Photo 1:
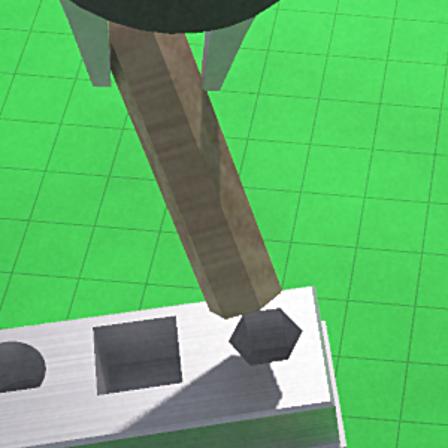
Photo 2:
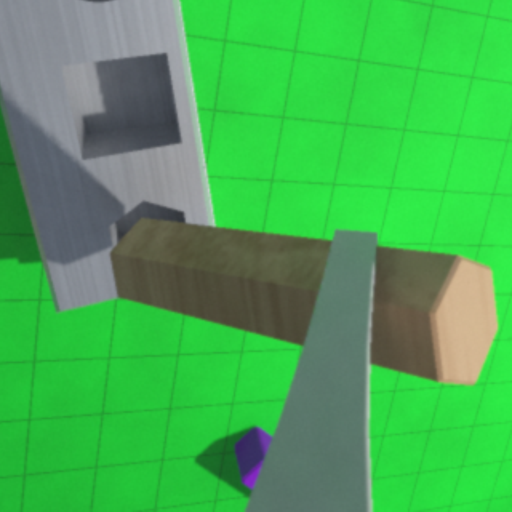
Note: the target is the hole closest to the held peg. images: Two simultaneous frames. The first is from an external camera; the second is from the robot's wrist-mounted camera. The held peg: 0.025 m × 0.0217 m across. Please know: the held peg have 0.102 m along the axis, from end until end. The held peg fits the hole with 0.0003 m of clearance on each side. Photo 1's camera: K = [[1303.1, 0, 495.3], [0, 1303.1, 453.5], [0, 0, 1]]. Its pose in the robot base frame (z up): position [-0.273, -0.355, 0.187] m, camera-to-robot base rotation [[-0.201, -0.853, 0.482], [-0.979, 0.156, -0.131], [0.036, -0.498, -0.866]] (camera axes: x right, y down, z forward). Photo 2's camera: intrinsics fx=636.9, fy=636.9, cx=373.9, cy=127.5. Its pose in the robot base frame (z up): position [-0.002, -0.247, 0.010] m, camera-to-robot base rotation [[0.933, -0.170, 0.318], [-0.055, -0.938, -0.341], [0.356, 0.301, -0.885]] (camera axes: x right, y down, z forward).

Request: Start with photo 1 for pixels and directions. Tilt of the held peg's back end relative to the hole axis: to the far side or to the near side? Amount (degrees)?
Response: Far side, 34 degrees

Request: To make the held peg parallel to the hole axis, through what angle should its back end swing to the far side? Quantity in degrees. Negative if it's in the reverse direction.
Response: -34

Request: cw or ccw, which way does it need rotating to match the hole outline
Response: ccw

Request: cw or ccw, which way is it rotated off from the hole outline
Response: cw

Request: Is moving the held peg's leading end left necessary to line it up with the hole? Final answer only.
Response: No

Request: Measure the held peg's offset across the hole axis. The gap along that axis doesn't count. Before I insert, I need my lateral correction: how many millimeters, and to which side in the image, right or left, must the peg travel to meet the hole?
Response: 4 mm, right

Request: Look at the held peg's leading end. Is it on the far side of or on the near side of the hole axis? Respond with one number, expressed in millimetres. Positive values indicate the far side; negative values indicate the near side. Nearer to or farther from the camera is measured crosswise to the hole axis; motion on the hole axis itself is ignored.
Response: -1

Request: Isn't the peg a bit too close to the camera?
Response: Yes

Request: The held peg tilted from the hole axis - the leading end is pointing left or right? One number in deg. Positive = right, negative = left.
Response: 9

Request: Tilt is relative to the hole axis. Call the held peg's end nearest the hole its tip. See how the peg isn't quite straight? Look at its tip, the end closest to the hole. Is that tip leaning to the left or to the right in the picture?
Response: Right

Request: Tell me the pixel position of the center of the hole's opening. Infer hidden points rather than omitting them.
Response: (265, 336)

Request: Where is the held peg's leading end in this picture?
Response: (246, 303)

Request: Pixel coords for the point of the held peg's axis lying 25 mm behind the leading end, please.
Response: (218, 232)

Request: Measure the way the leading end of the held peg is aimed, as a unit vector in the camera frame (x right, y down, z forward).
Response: [0.26, 0.84, 0.47]

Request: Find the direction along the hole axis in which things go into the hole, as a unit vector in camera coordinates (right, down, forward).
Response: [-0.04, 0.50, 0.87]

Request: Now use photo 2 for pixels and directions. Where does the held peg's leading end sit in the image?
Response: (147, 260)

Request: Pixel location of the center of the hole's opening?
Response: (150, 237)

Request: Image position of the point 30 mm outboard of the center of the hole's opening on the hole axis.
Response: (155, 288)

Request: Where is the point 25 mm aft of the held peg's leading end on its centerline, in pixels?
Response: (203, 271)

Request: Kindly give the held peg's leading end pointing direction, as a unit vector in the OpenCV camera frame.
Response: [-0.79, 0.02, 0.62]

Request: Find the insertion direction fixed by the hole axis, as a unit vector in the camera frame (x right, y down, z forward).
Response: [-0.36, -0.30, 0.88]

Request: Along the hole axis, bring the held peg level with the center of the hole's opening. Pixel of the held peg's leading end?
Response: (145, 227)

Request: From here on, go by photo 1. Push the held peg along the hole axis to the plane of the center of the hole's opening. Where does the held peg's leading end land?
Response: (254, 340)
